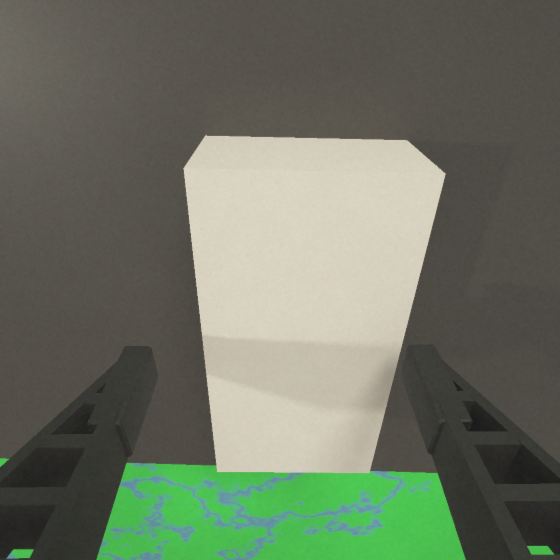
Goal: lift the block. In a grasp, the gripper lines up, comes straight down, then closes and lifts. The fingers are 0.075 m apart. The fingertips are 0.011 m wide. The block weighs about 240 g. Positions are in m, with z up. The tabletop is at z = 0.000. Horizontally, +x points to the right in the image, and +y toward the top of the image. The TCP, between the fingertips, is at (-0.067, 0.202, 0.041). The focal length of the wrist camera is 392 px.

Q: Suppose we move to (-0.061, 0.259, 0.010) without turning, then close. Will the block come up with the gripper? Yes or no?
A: Yes

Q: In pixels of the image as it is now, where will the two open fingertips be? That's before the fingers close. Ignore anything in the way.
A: (167, 144) and (426, 142)
